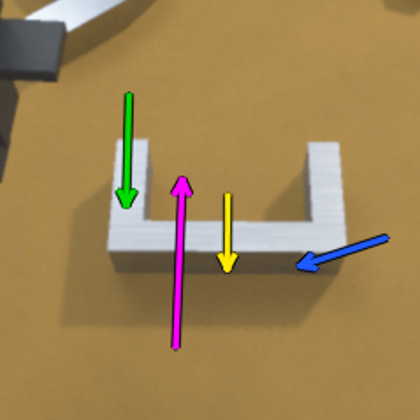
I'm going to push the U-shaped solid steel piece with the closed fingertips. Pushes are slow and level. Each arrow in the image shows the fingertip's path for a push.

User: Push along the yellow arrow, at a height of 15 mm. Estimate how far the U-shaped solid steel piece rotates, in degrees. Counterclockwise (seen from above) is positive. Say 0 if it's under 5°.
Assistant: 0
